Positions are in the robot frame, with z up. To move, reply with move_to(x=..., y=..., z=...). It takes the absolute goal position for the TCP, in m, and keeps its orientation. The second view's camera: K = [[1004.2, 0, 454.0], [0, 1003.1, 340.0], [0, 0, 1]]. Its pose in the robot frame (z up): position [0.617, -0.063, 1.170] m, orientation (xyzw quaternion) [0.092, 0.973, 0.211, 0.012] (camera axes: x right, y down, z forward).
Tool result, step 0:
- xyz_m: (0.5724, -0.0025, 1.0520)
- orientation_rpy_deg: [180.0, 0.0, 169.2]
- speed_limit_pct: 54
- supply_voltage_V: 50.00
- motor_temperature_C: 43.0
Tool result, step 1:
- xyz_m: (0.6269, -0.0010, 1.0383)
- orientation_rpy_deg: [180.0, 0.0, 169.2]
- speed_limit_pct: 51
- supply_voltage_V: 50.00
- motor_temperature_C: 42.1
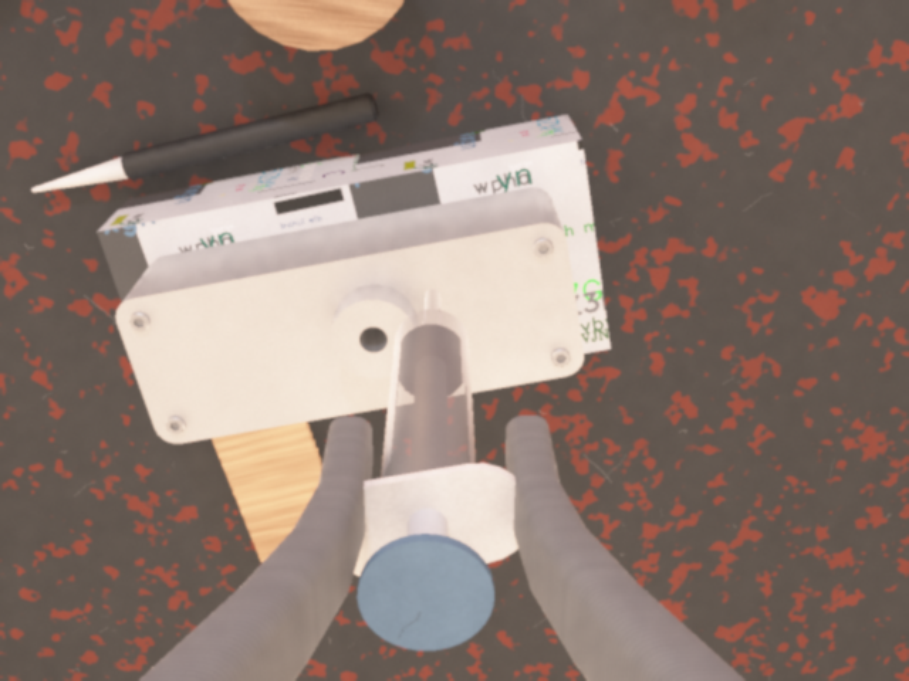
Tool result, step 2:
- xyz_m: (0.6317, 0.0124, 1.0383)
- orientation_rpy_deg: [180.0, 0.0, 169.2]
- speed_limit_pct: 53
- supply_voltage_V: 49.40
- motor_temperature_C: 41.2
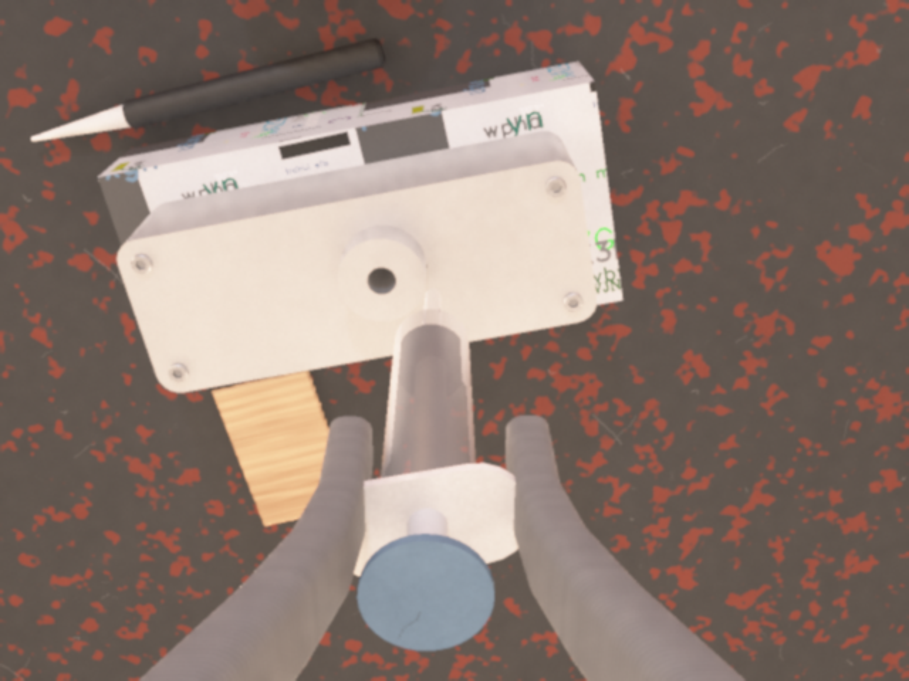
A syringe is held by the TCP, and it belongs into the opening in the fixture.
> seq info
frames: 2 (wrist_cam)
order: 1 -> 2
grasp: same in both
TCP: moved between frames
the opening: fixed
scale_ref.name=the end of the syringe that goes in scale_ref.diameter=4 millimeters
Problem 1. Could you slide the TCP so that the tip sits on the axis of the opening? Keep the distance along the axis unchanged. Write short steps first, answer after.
Now at (0.6317, 0.0124, 1.0383)
Move by (0.0107, -0.0029, 0.0000)
x: 0.6317 + 0.0107 = 0.6424
y: 0.0124 - 0.0029 = 0.0095
z: 1.0383 + 0.0000 = 1.0383
Final answer: move_to(x=0.6424, y=0.0095, z=1.0383)

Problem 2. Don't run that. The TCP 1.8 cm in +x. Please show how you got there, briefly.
Now at (0.6317, 0.0124, 1.0383)
Move by (0.0180, 0.0000, 0.0000)
x: 0.6317 + 0.0180 = 0.6497
y: 0.0124 + 0.0000 = 0.0124
z: 1.0383 + 0.0000 = 1.0383
Final answer: move_to(x=0.6497, y=0.0124, z=1.0383)

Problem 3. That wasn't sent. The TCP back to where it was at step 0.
move_to(x=0.5724, y=-0.0025, z=1.0520)
